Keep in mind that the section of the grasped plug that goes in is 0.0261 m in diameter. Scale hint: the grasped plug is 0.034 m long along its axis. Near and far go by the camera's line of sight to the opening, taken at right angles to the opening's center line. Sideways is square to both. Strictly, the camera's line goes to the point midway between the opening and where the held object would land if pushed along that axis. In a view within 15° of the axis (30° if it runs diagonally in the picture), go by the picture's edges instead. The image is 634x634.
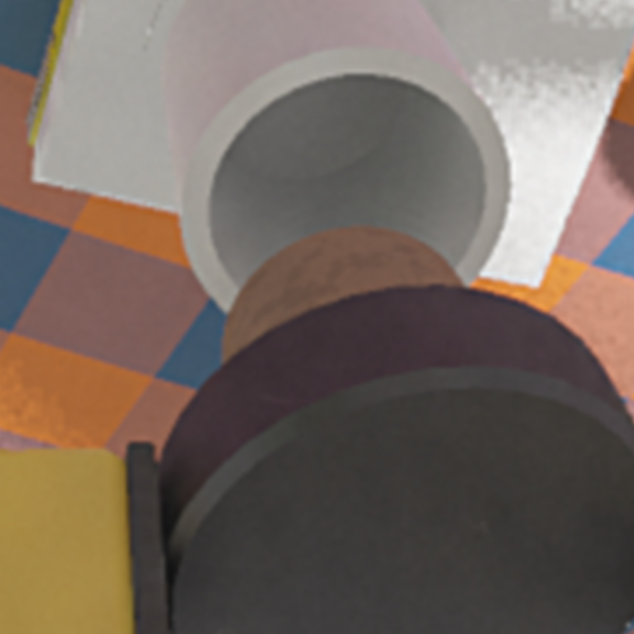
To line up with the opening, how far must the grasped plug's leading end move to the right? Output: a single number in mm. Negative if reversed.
+3.9

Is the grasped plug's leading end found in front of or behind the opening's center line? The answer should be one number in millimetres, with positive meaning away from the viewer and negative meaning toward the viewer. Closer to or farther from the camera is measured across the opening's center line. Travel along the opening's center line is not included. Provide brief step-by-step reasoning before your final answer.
Leading end at [347, 336], opening at [349, 205]
Gap along the axis ≈ 12.0 mm
Pushed straight in, it lands at [327, 270]
Its miss has a component of 54.6 px away from the viewer
Scale that way ≈ 9.08 px/mm
Offset = 54.6 / 9.08 = 6.0 mm
Answer: +6.0

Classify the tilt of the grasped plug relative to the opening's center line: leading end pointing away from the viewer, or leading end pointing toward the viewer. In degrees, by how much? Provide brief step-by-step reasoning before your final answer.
Leading end at [347, 336]
30 mm back along its center line: [411, 552]
If it were straight, that would be at [411, 552]
The difference has a component of 0.0 px away from the viewer
At about 10.04 px/mm, that's 0.0 / 10.04 = 0.0 mm
Its tail end leans asin(0.0 / 30) = 0° that way
Answer: 0 degrees
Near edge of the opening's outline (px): [308, 83]
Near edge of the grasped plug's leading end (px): [312, 234]
